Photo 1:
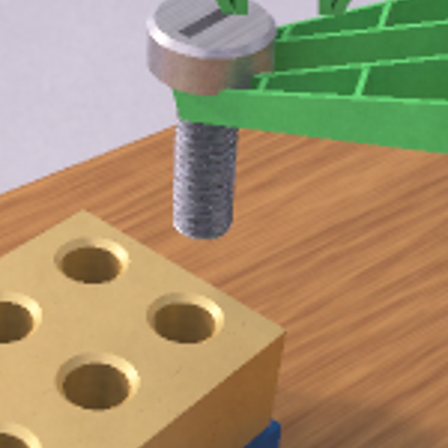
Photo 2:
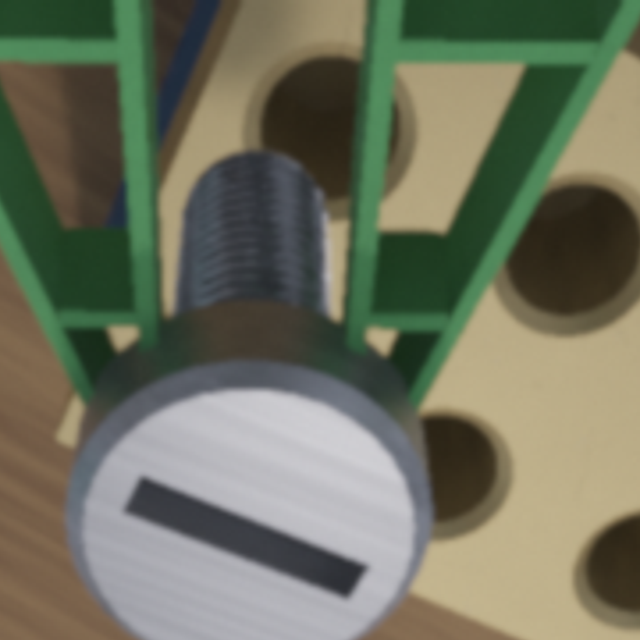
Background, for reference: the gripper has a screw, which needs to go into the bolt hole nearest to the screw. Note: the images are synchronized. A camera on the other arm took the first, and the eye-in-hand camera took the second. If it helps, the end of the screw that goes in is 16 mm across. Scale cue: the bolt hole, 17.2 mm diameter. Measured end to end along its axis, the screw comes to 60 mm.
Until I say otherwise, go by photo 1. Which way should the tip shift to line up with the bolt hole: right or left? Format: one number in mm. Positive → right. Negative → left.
-1.8
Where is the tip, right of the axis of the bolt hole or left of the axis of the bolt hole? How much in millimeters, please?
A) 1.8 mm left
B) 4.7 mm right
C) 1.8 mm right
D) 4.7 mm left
C
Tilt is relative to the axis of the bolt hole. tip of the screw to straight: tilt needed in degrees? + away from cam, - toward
-2°
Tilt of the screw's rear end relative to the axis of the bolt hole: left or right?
left
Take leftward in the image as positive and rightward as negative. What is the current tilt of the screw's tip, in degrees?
-3°
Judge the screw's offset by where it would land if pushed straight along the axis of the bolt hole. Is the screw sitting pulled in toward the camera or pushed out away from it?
Pushed out away from the camera, 7.8 mm.
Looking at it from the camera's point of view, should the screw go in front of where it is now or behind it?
front
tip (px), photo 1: [202, 223]
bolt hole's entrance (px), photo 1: [185, 317]
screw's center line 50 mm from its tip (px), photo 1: [210, 57]
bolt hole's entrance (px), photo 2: [329, 135]
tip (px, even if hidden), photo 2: [253, 218]
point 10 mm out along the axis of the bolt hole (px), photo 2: [328, 166]
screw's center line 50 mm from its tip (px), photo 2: [249, 470]
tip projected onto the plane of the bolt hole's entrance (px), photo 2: [263, 133]
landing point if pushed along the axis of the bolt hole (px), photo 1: [193, 299]
